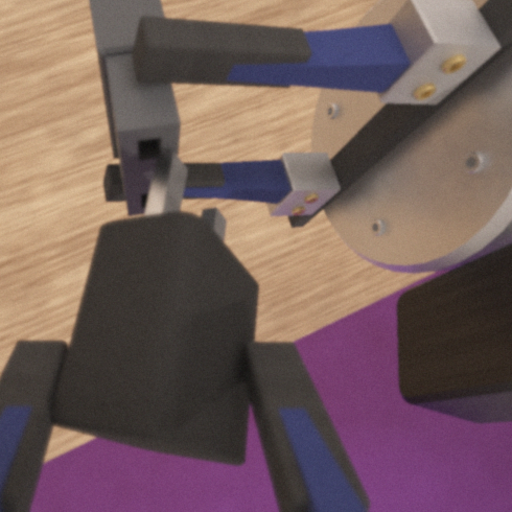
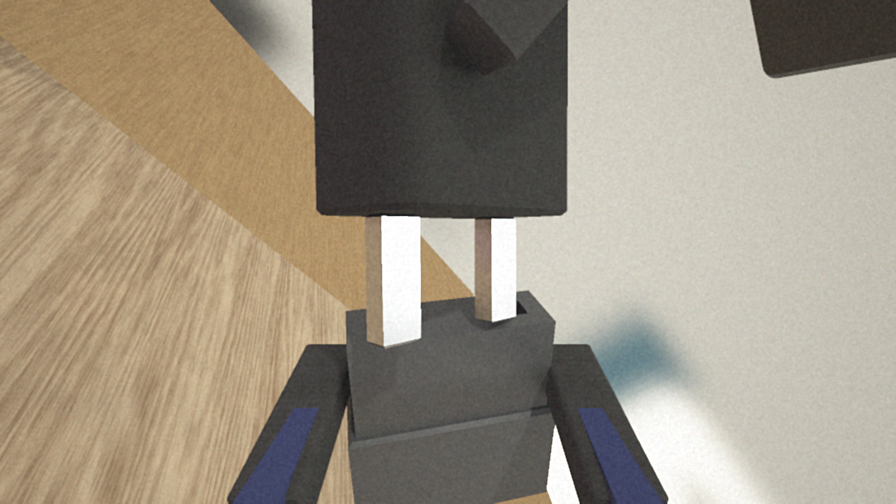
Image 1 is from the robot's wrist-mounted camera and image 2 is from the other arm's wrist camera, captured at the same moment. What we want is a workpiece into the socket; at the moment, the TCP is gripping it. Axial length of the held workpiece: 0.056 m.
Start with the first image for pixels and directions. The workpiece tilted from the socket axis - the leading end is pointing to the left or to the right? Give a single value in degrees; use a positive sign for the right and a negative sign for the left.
+19

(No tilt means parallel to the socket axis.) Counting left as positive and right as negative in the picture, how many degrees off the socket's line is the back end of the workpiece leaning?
19°

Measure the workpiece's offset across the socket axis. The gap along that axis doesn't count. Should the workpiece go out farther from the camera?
No

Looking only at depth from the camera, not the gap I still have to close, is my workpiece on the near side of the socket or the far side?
It's on the far side.

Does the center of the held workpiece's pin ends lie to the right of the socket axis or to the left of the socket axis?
right

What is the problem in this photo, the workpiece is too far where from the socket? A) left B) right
B

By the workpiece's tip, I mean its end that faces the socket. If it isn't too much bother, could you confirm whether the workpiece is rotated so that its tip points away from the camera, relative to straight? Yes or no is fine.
Yes

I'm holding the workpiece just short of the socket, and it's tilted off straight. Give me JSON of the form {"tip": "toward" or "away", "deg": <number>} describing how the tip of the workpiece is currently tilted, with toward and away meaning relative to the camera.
{"tip": "away", "deg": 7}

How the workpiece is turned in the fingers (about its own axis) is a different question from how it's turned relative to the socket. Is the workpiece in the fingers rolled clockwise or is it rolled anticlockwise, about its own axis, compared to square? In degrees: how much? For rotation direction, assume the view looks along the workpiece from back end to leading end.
anticlockwise, 31°

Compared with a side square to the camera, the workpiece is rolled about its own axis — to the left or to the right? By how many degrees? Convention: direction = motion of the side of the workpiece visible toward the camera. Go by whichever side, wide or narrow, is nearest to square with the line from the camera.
left, 31°

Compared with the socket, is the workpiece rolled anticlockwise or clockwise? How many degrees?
anticlockwise, 31°
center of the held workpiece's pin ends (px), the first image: [195, 188]
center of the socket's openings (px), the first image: [150, 177]
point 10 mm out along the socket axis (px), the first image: [157, 215]
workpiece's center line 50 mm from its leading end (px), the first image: [159, 412]
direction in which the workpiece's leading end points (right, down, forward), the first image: [0.17, -0.88, 0.44]
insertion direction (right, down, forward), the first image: [-0.17, -0.91, 0.37]
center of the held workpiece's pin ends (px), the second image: [450, 330]
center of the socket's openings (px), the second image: [448, 316]
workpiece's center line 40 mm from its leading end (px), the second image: [448, 72]
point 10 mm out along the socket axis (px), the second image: [448, 266]
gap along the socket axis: 4 mm
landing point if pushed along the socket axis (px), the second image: [450, 349]
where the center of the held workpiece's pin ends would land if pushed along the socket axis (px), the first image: [192, 175]
